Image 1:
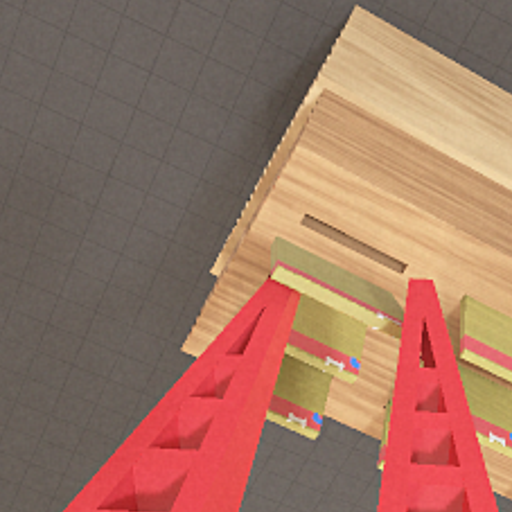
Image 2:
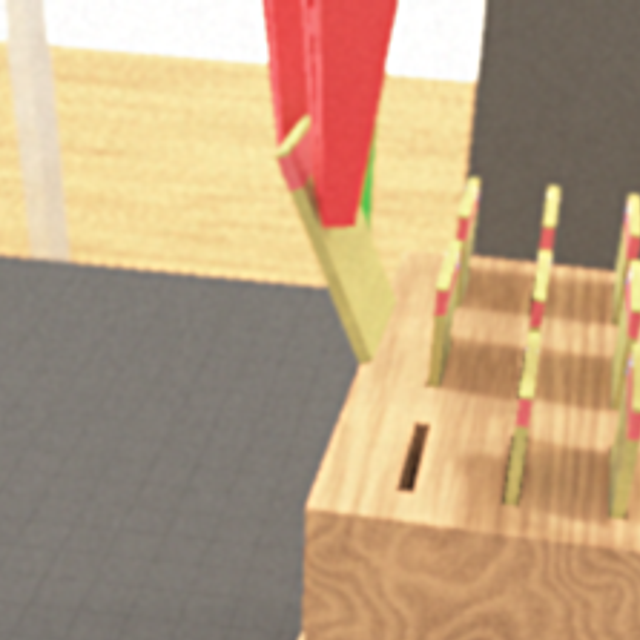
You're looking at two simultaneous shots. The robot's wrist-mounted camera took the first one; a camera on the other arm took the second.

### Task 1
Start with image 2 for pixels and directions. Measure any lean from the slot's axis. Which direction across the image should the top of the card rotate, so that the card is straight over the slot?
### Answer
Right
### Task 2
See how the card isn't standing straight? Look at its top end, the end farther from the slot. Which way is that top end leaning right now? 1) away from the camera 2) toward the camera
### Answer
1
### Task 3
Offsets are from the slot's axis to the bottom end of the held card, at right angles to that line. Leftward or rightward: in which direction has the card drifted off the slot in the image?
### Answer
Leftward
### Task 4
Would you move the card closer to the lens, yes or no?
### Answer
No
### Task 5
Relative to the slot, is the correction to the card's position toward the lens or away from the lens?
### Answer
Away from the lens
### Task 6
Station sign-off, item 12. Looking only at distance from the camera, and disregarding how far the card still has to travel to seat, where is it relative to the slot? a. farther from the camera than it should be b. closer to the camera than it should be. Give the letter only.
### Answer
b
